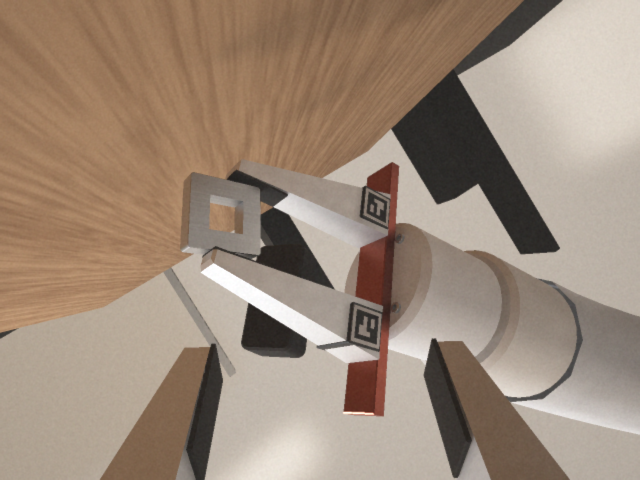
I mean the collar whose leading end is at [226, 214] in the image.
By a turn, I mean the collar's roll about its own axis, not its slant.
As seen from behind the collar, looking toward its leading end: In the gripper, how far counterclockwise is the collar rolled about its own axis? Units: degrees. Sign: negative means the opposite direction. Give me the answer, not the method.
-14
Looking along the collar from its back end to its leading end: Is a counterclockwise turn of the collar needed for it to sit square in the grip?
Yes
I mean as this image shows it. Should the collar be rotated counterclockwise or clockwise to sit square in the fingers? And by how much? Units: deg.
Clockwise, 14°
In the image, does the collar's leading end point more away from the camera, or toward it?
Toward
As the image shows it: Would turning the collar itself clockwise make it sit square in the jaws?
Yes
